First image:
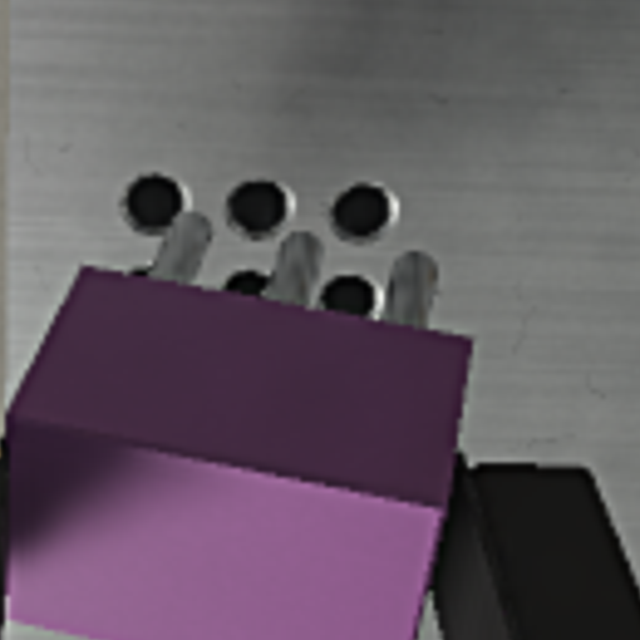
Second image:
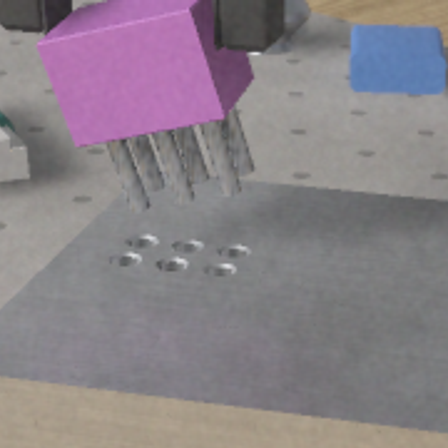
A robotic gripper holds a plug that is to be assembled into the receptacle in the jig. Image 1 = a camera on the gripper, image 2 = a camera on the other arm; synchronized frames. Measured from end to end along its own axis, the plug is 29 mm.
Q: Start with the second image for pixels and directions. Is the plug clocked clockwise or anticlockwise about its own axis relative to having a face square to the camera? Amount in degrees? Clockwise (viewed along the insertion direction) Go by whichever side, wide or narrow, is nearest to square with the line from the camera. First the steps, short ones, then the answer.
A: Across its leading end, its midline runs from [142, 199] to [245, 181]
Square to the camera, that would run from [140, 208] to [247, 172]
So it's rolled about 24° clockwise
Answer: clockwise, 24°

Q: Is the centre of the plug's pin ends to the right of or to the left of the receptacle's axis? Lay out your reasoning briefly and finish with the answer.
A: Leading end at [193, 190], receptacle at [180, 255]
Gap along the axis ≈ 10.2 mm
Pushed straight in, it lands at [196, 250]
Its miss has a component of 16.6 px to the right
Scale that way ≈ 6.11 px/mm
Offset = 16.6 / 6.11 = 2.7 mm
Answer: right

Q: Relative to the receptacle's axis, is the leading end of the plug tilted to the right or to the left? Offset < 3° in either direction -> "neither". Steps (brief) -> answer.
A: Leading end at [193, 190]
20 mm back along its center line: [150, 66]
If it were straight, that would be at [187, 61]
The difference has a component of 36.8 px to the left
At about 6.62 px/mm, that's 36.8 / 6.62 = 5.6 mm
Its rear end leans asin(5.6 / 20) = 16° that way, so its leading end points to the right
Answer: right

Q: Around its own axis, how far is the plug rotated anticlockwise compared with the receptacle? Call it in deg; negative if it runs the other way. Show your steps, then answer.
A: Across its leading end, its midline runs from [142, 199] to [245, 181]
Matched to the receptacle, that would run from [142, 199] to [245, 181]
So it's rolled about 0°
Answer: 0

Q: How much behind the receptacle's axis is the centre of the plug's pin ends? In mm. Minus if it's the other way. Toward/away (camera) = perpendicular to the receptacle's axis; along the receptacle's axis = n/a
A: 1.7

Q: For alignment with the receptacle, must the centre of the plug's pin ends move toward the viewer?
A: yes

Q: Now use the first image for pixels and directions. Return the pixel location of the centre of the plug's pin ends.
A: [296, 295]

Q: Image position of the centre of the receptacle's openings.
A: [254, 254]

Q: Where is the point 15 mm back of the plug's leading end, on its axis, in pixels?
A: [255, 424]

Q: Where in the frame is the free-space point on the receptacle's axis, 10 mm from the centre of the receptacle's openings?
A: [265, 322]

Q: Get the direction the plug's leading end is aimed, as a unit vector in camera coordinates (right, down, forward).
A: [0.25, -0.59, 0.76]

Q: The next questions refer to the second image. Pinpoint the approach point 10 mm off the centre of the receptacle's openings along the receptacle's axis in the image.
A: [176, 195]

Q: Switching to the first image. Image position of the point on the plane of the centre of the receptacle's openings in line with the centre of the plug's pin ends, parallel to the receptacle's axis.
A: [283, 227]
